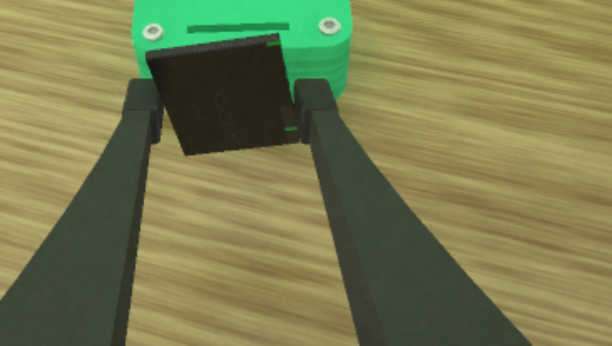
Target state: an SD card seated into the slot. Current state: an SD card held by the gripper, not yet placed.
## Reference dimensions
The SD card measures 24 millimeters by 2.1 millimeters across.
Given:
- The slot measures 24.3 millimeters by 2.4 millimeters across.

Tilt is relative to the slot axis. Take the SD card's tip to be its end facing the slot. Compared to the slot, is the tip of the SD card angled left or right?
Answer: Right.
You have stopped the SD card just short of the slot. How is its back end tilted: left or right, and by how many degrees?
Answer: Left, 7°
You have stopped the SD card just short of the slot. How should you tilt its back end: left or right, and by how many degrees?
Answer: Right, 7°
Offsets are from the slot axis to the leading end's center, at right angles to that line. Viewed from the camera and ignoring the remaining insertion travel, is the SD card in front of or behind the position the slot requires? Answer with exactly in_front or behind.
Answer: in_front
